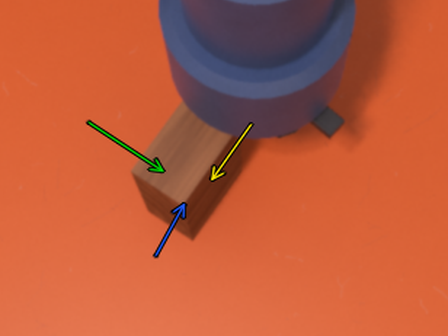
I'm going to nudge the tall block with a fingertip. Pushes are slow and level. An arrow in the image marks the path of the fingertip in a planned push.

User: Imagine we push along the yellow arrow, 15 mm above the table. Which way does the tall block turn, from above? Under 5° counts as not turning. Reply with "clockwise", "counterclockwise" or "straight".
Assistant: clockwise
